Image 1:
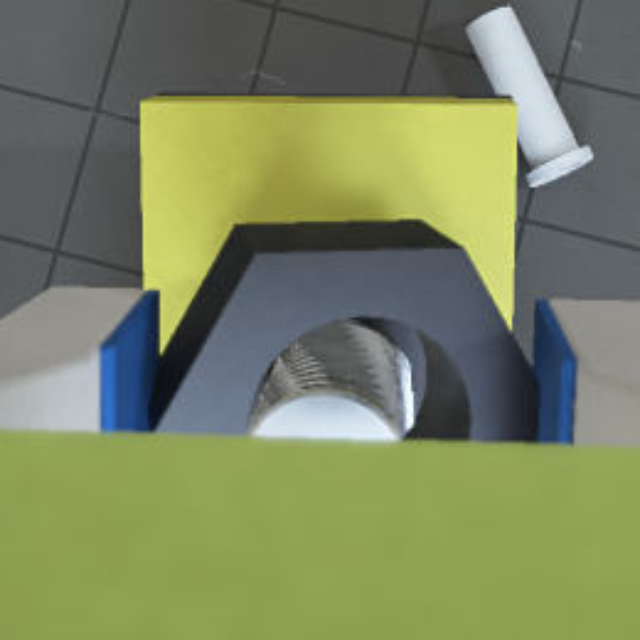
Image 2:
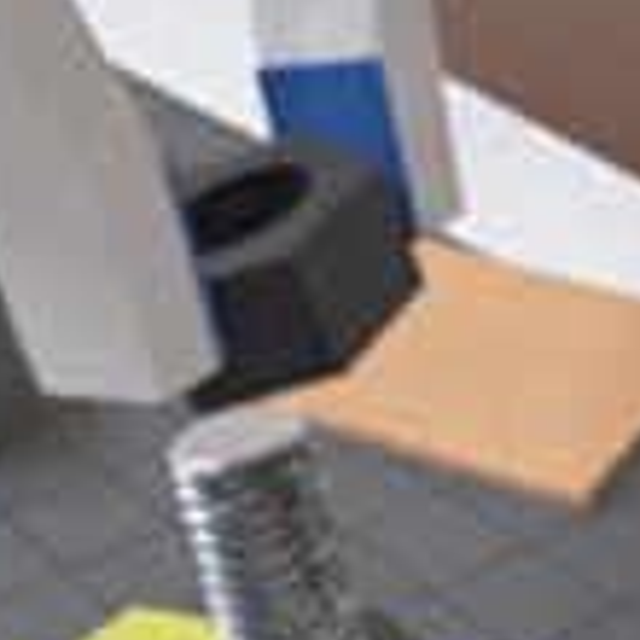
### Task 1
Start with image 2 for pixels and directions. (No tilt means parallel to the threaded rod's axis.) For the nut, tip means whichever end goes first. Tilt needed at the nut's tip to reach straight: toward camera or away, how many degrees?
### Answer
Toward, 9°
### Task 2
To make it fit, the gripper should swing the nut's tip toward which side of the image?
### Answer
Left
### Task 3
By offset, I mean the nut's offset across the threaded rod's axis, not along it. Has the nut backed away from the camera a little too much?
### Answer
No
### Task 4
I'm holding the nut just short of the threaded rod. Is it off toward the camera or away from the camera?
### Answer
It's off toward the camera.
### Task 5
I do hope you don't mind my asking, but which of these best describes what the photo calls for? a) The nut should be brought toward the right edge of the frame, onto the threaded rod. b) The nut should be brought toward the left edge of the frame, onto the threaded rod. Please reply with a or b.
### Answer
b
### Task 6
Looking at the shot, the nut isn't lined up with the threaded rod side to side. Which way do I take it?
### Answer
Left
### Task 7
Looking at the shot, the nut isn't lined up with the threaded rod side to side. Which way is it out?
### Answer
Right
